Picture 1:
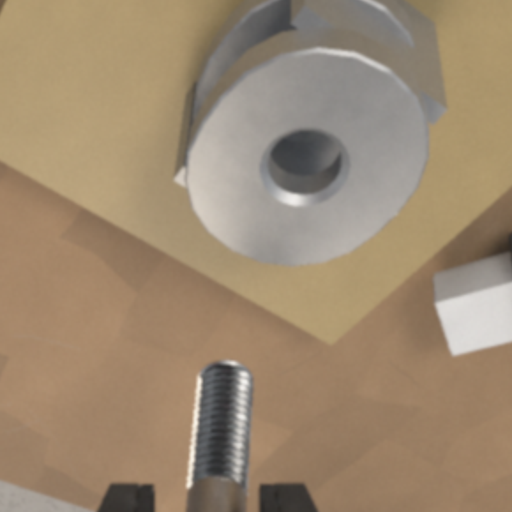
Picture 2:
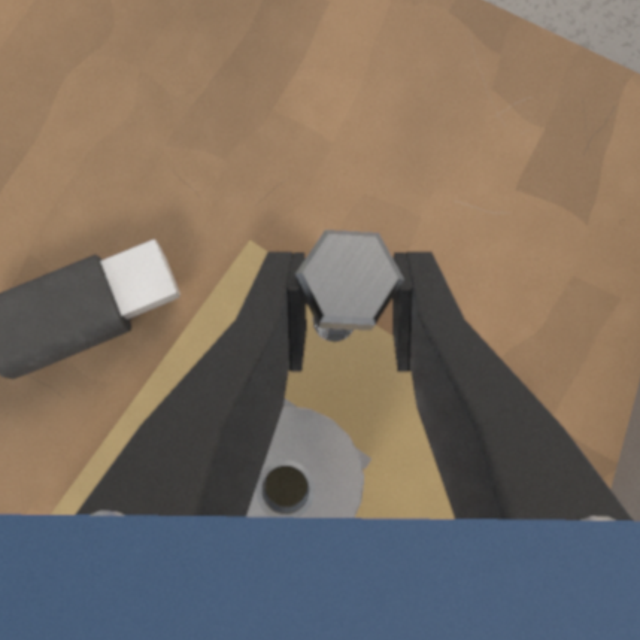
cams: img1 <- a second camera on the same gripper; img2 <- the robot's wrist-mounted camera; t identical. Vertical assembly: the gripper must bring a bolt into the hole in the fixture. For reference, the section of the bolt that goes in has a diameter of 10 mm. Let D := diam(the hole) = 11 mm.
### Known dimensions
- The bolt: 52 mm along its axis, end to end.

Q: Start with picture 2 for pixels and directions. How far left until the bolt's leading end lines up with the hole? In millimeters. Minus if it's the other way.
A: 10.9
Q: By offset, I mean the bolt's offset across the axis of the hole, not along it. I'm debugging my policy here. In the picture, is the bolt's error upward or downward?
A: Upward
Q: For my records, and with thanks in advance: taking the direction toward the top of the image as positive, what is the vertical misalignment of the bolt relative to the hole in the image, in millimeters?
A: +37.7 mm
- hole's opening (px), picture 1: (304, 168)
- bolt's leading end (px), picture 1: (226, 377)
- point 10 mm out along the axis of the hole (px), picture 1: (304, 210)
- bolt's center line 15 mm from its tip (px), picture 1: (221, 443)
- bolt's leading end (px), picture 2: (334, 321)
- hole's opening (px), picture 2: (285, 490)
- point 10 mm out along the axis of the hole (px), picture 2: (284, 493)
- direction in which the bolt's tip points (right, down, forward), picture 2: [-0.03, 0.21, 0.98]
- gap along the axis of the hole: 7.6 mm
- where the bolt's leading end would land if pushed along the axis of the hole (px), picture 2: (332, 325)
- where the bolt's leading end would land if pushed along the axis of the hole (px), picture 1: (228, 347)
